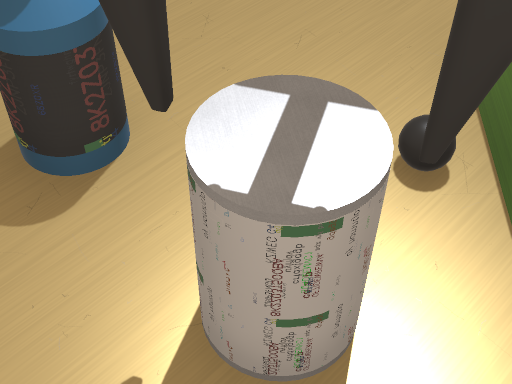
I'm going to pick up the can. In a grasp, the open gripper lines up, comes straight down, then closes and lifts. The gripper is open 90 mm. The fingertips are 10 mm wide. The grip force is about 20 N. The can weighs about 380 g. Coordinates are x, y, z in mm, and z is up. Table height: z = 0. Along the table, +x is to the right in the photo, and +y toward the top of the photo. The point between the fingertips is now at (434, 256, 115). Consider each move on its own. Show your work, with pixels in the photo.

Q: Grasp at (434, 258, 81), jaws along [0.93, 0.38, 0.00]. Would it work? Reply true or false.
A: Open fingertips: (175, 224) and (387, 161)
Their height above the table: 81 mm
Way in: clear.
The fingers overlap it by 29 mm from their tips.
Width at the pads: 73 mm
Once gripped, the pads press on it head-on.
Weight: about 380 g
Center of mass: (283, 236), 2 mm horizontally from the middle of where it's gripped
The pads can hold that.
Answer: true

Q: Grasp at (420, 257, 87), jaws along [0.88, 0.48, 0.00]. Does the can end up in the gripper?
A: Open fingertips: (140, 224) and (348, 144)
Their height above the table: 87 mm
Way in: a finger hits the can at (354, 92).
Answer: No

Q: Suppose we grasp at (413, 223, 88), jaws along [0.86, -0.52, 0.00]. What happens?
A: Open fingertips: (127, 200) and (349, 308)
Their height above the table: 88 mm
Way in: clear.
The fingers overlap it by 22 mm from their tips.
They meet a corner or a slope.
That's too steep for friction to hold.
Answer: It slips out as the fingers close.

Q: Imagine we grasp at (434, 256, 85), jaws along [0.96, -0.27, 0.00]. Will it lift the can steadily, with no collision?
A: Open fingertips: (176, 165) and (405, 212)
Their height above the table: 85 mm
Way in: clear.
The fingers overlap it by 25 mm from their tips.
Width at the pads: 73 mm
Once gripped, the pads press on it head-on.
Weight: about 380 g
Center of mass: (283, 236), 1 mm horizontally from the middle of where it's gripped
The pads can hold that.
Answer: Yes

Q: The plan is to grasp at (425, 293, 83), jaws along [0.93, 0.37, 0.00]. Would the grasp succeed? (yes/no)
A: Open fingertips: (160, 154) and (358, 104)
Their height above the table: 83 mm
Way in: clear.
The fingers overlap it by 27 mm from their tips.
They meet a corner or a slope.
That's too steep for friction to hold.
Answer: no
